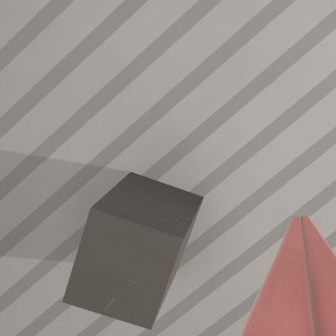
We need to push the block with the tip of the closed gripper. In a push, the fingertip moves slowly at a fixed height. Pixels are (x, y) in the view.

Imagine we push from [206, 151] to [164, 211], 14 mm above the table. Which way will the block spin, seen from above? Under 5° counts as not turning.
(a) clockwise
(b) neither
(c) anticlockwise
b
